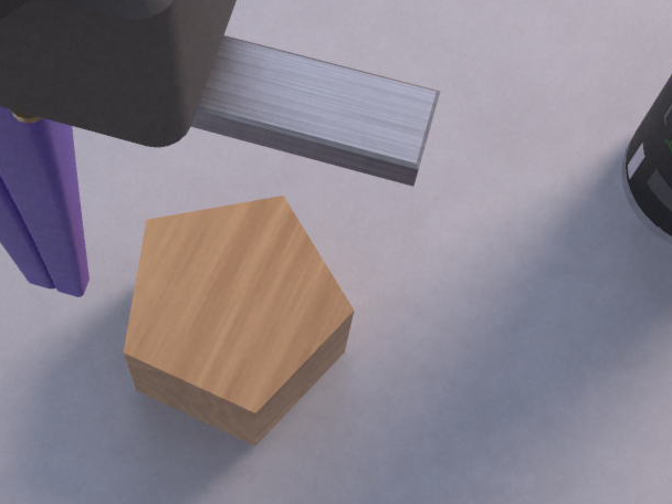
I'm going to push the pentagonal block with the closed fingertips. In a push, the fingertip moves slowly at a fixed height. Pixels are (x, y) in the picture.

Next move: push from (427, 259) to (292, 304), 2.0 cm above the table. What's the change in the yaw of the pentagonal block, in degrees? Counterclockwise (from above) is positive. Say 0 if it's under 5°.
0
